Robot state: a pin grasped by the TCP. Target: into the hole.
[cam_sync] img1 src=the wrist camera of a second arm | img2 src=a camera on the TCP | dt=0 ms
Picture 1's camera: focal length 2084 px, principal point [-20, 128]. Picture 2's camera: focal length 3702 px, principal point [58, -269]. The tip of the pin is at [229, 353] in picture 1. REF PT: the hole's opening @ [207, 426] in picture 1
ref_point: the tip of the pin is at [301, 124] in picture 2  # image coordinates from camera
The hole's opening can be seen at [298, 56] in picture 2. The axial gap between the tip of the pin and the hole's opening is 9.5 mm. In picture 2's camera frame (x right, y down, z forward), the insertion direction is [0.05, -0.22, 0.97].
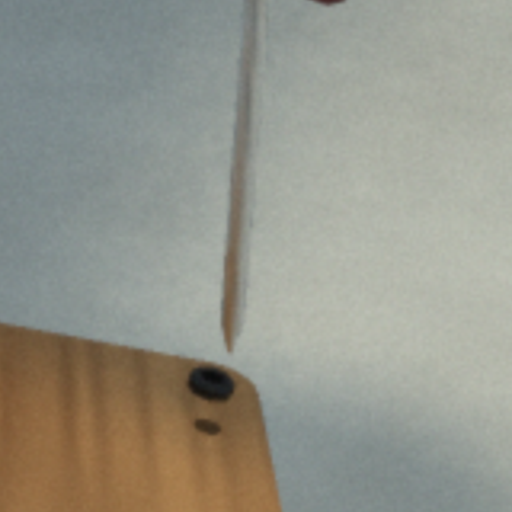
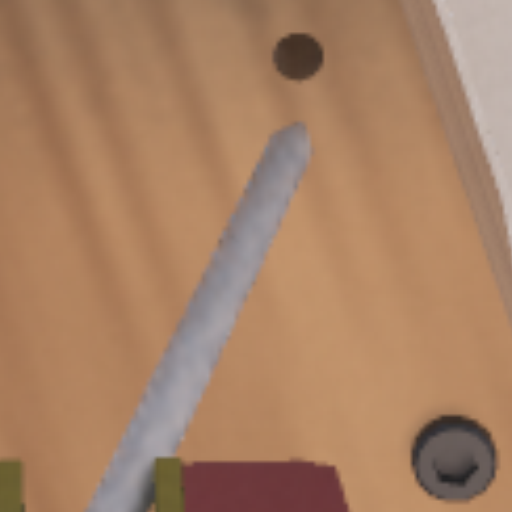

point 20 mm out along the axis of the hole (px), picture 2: [303, 177]
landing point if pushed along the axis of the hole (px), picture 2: [298, 69]
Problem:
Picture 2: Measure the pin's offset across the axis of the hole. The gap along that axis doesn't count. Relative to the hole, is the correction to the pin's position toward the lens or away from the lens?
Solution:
Toward the lens
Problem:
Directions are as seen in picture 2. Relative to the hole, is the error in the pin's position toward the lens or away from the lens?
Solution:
Away from the lens
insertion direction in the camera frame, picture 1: [-0.21, 0.88, 0.43]
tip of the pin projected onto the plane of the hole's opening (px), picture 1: [205, 430]
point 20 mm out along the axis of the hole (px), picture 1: [258, 261]
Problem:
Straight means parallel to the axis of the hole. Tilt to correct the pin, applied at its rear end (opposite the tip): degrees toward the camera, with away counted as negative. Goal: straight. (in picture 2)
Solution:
2°
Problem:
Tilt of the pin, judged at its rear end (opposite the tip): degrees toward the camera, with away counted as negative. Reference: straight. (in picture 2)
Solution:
-2°
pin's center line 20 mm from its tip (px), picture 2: [230, 274]
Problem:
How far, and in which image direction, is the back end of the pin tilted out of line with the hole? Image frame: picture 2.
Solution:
11° to the left
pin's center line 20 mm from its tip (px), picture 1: [243, 175]
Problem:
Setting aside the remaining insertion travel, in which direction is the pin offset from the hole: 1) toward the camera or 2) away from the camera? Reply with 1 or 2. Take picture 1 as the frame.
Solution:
1
